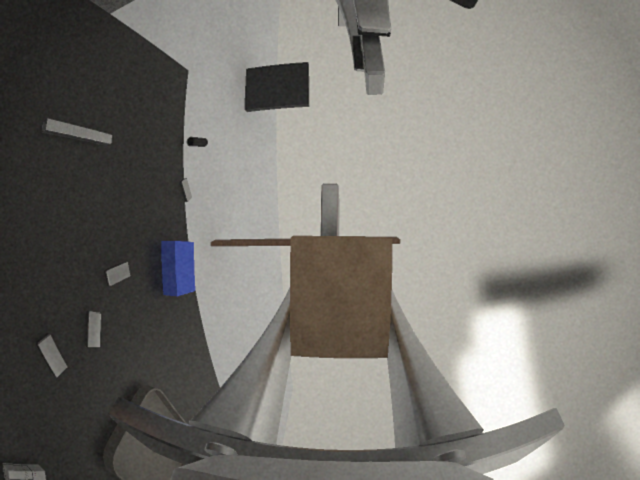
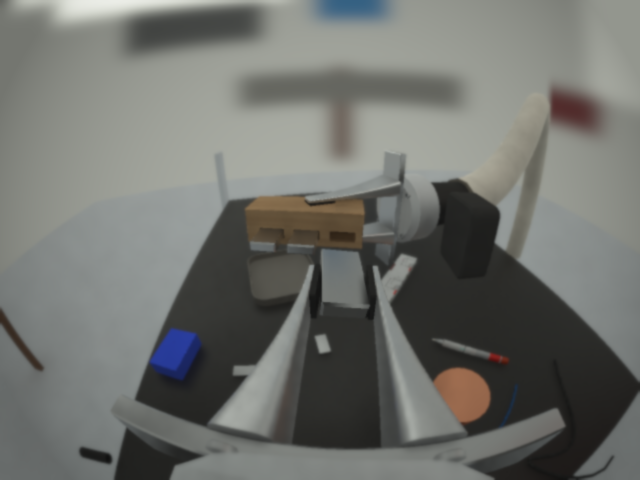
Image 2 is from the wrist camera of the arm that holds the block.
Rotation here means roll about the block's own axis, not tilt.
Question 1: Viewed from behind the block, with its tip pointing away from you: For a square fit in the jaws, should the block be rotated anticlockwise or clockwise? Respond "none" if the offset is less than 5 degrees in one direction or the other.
Anticlockwise

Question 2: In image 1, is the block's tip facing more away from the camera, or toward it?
Toward
